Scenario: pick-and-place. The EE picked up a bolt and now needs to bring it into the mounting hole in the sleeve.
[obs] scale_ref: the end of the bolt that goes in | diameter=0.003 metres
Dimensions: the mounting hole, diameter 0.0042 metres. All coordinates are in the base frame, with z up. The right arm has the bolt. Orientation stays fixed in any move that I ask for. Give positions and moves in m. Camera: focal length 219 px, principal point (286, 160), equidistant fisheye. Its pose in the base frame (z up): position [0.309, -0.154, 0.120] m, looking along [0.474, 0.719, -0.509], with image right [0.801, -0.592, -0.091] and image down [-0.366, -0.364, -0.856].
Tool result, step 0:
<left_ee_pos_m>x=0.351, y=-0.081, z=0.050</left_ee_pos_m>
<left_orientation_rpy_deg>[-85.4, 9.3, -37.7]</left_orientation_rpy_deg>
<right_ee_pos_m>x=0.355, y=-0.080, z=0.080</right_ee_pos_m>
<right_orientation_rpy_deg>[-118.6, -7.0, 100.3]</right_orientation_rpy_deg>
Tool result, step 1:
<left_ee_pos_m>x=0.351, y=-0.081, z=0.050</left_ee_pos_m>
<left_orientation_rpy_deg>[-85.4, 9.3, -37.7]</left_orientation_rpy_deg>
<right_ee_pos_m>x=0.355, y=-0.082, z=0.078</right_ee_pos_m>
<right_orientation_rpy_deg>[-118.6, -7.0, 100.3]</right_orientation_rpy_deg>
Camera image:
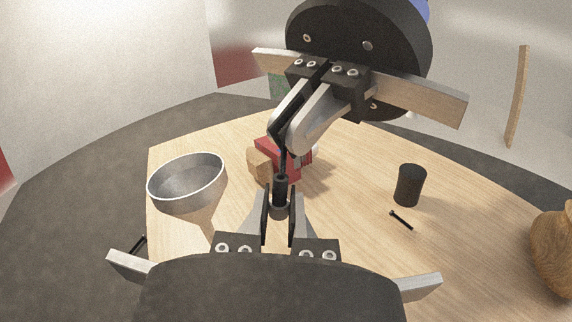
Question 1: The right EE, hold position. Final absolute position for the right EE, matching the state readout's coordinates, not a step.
x=0.355, y=-0.082, z=0.078
